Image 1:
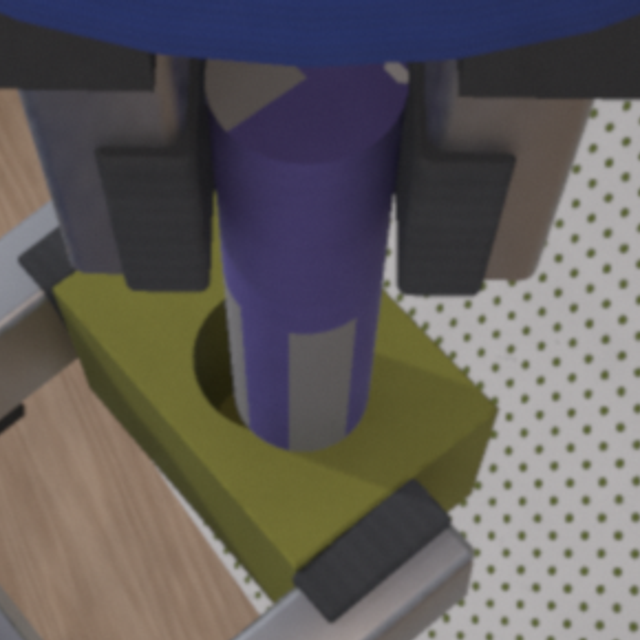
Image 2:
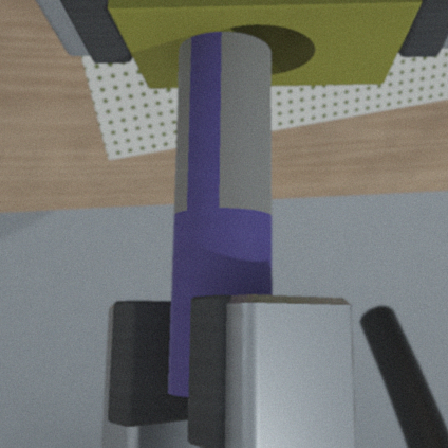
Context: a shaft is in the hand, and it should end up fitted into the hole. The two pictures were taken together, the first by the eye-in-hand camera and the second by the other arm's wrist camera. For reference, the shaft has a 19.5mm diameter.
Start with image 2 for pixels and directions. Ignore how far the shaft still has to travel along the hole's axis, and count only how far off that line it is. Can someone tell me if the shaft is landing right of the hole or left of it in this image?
It's landing left of it.
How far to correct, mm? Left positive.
-6.8 mm
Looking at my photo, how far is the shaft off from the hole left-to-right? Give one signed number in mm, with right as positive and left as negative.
-6.8 mm
